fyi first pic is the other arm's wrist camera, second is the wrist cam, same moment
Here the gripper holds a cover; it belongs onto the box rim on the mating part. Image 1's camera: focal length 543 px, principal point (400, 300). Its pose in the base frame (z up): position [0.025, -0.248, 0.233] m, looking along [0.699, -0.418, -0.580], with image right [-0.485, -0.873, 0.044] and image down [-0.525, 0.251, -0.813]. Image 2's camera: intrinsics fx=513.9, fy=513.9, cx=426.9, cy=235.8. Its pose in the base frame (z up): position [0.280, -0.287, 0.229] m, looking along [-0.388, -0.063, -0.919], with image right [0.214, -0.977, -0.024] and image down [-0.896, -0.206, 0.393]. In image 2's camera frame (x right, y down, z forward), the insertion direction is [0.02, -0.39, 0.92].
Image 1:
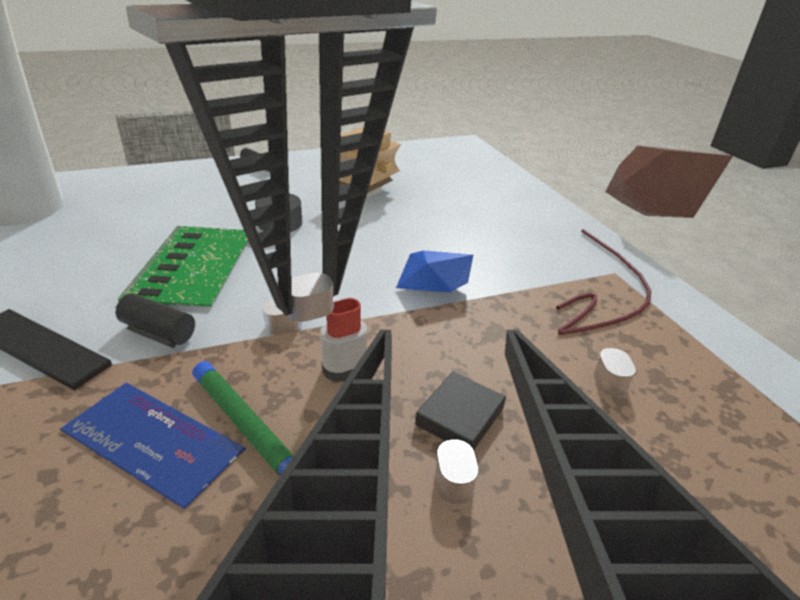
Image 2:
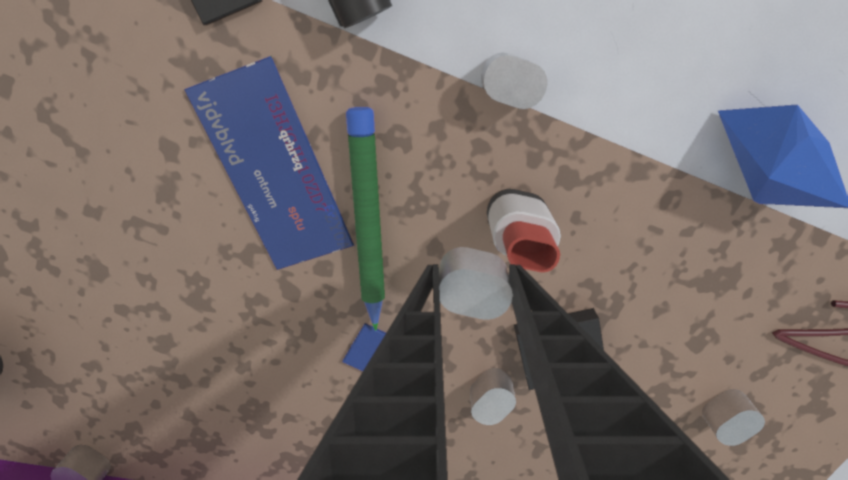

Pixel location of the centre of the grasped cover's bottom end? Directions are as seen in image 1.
(309, 309)
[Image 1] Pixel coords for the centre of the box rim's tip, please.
(343, 306)
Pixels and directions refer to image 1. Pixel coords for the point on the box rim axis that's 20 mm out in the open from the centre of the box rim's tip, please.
(342, 270)
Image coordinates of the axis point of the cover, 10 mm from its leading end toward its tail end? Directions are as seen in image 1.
(308, 291)
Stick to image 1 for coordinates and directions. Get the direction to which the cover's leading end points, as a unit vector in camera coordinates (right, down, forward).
[-0.06, 0.79, 0.61]
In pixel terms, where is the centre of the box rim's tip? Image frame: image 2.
(533, 255)
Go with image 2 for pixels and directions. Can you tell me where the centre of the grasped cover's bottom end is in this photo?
(473, 270)
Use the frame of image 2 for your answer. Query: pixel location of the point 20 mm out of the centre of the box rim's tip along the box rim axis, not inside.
(545, 285)
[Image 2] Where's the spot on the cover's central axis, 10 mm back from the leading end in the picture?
(474, 287)
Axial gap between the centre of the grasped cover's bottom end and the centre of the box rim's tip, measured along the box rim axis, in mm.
7.9 mm
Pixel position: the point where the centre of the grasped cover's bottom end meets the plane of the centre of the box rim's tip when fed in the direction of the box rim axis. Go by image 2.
(471, 259)
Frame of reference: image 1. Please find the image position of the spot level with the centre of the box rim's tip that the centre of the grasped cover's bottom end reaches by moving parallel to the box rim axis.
(310, 323)
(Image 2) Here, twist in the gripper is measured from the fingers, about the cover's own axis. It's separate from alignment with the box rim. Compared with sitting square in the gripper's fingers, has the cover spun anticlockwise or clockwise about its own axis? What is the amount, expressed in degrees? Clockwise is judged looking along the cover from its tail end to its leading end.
14° clockwise
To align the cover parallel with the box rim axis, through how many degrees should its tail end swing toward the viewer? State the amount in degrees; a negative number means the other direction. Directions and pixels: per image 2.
2
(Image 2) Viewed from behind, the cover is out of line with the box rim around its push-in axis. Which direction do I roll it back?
Counterclockwise
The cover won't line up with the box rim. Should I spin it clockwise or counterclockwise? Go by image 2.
Spin it 2° counterclockwise.
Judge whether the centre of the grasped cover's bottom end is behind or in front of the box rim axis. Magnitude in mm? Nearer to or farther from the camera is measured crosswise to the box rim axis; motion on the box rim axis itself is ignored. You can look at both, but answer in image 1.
12.6 mm in front
